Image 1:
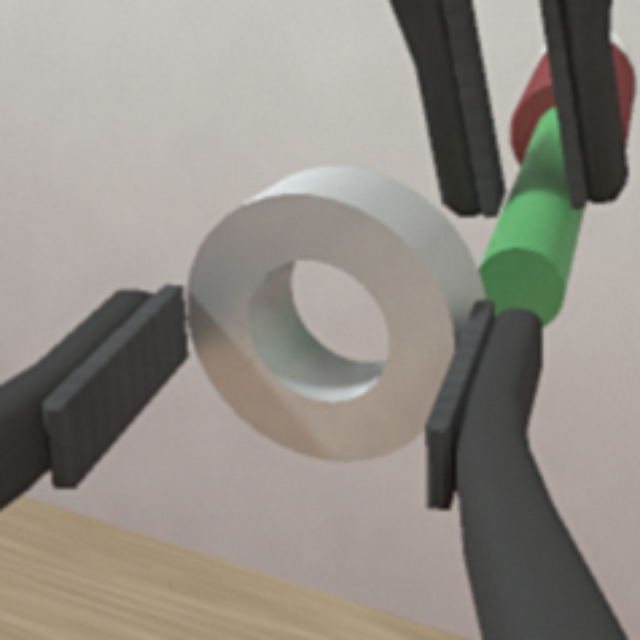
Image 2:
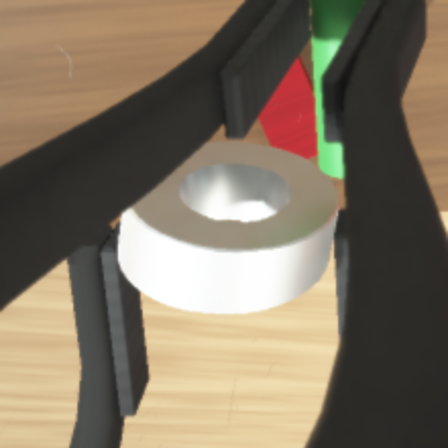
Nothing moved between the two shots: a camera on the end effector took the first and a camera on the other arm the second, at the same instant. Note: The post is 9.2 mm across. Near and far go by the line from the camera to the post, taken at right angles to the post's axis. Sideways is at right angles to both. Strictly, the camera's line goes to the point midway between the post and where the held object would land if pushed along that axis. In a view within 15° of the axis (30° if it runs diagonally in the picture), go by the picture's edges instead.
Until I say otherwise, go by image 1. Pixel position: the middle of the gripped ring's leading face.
[357, 296]

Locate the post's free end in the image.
[519, 291]

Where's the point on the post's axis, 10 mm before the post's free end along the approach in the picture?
[506, 330]

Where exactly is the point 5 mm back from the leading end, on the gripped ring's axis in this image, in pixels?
[335, 316]

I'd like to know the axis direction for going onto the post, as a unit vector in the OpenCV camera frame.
[0.05, -0.34, 0.94]

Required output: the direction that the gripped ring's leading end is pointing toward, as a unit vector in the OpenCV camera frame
[0.24, -0.34, 0.91]

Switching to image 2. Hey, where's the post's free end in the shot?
[355, 161]

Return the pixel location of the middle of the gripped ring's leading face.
[236, 190]

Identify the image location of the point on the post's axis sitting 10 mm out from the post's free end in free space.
[358, 228]

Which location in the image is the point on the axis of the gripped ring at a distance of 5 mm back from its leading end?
[231, 224]

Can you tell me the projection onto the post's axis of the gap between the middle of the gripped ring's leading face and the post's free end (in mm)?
3 mm

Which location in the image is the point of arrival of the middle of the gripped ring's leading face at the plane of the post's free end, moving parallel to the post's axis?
[234, 166]

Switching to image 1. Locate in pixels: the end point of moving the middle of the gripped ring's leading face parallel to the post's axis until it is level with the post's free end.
[365, 283]

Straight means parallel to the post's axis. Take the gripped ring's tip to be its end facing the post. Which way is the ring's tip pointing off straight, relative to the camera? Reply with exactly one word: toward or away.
toward

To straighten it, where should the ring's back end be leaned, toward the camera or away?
It should be leaned toward the camera.

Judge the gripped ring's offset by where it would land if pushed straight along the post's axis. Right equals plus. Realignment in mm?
14 mm

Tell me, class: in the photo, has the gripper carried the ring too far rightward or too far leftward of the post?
It has carried it too far leftward.

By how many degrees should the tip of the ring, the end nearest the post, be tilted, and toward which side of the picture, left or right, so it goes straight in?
10.0° to the left
